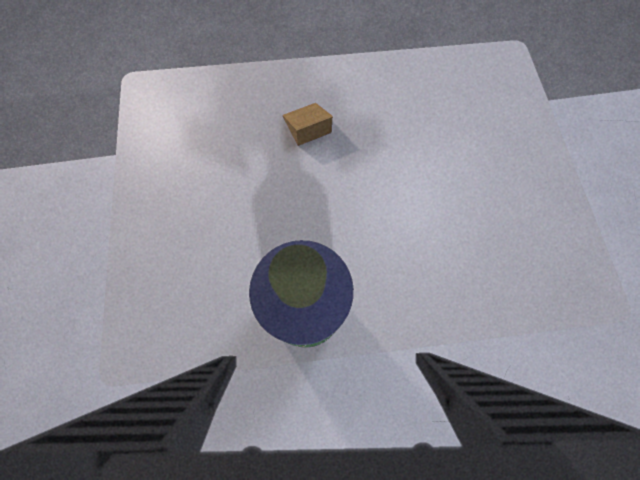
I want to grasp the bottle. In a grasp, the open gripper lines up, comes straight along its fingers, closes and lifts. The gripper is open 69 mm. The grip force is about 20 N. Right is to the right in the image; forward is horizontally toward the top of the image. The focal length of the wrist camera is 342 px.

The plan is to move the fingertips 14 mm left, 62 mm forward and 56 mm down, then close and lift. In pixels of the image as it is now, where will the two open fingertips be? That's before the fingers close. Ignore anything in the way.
[240, 249] and [356, 247]

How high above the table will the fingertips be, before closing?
125 mm

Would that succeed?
Yes.

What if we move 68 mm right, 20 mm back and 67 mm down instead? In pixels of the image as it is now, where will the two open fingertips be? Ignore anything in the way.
[383, 397] and [506, 395]

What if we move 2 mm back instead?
[236, 365] and [415, 362]

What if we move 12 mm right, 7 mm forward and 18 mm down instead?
[274, 343] and [430, 341]

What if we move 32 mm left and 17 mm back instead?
[145, 409] and [333, 405]
